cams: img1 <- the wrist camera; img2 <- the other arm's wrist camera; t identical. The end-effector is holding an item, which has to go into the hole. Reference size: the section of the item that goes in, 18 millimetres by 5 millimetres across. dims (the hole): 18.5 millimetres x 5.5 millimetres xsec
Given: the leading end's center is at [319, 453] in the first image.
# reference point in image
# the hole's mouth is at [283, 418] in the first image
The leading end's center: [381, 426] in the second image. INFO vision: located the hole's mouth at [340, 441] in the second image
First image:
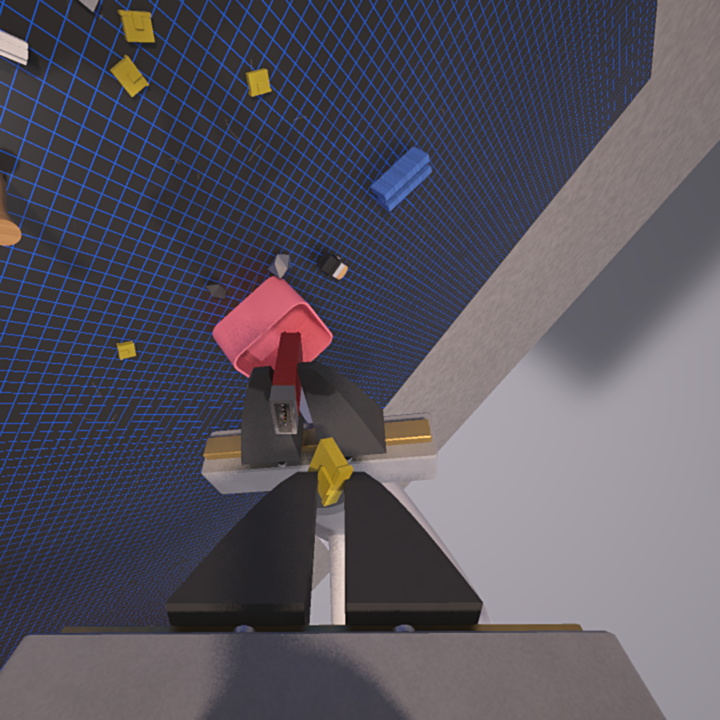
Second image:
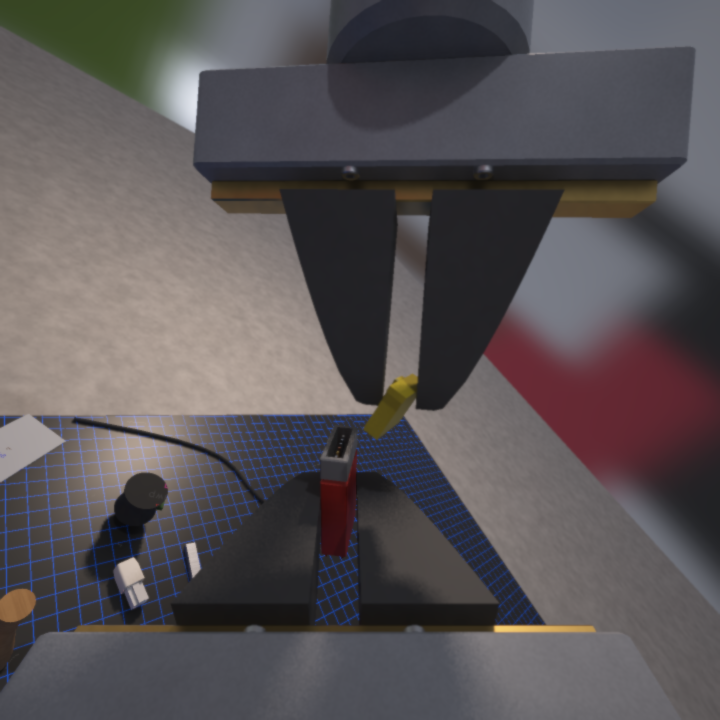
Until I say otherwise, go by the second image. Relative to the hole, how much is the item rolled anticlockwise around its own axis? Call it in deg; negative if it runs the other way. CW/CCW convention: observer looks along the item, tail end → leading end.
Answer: -20

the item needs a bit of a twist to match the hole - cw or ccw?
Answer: ccw

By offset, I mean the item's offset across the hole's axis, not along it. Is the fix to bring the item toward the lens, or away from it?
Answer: Away from the lens, 8.7 mm.

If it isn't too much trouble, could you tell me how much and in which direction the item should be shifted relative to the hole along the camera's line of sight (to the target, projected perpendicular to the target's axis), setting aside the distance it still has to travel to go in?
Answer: 8.7 mm away from the camera

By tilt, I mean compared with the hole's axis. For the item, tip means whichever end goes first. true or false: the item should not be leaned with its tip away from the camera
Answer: true

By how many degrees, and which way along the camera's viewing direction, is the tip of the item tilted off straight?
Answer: 3° away from the camera

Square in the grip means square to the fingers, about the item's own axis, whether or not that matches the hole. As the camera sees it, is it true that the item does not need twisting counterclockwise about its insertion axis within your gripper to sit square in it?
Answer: No

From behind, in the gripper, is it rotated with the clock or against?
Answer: with

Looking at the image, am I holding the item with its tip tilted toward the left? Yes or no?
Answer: Yes

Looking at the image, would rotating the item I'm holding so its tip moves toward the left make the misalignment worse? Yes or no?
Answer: Yes
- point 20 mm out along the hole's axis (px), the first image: [277, 464]
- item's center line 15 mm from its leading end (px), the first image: [337, 486]
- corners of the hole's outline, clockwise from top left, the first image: [273, 403], [288, 403], [292, 432], [279, 432]
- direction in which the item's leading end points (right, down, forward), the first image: [-0.47, -0.63, 0.62]
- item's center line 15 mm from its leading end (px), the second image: [408, 387]
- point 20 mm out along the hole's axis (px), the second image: [340, 386]
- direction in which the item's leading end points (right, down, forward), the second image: [-0.47, 0.80, 0.38]
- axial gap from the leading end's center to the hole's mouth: 1.13 cm
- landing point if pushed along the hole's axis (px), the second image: [380, 458]
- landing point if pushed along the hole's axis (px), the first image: [320, 429]

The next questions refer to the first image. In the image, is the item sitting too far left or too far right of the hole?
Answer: Right

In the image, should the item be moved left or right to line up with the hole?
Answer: Left
